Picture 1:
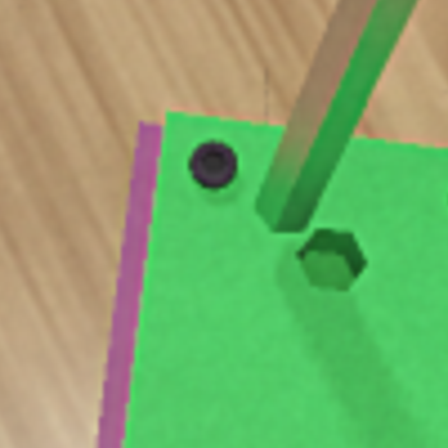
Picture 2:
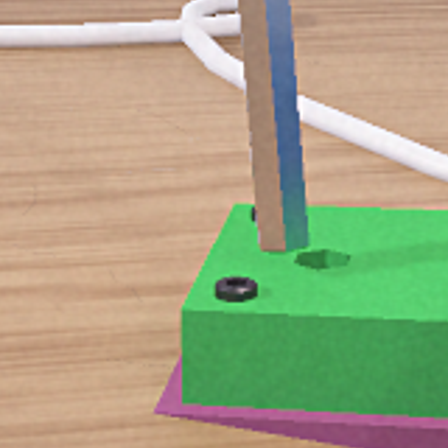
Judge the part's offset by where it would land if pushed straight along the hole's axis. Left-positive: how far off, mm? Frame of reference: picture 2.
4.5 mm
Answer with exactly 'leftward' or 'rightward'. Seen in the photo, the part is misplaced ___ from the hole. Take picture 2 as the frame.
leftward
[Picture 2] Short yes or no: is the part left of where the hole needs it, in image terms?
Yes
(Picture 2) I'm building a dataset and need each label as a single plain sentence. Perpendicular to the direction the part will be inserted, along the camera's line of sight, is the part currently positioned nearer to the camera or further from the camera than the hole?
It is positioned nearer to the camera.
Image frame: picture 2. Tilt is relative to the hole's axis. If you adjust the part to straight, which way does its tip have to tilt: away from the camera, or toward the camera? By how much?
Away from the camera, 4 degrees
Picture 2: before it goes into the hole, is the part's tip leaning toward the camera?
yes
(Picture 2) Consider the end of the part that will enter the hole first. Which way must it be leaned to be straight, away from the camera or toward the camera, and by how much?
Away from the camera, 4°
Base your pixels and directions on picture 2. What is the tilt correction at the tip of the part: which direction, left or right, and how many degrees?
Left, 4°
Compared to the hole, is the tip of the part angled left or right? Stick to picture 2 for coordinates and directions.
Right.
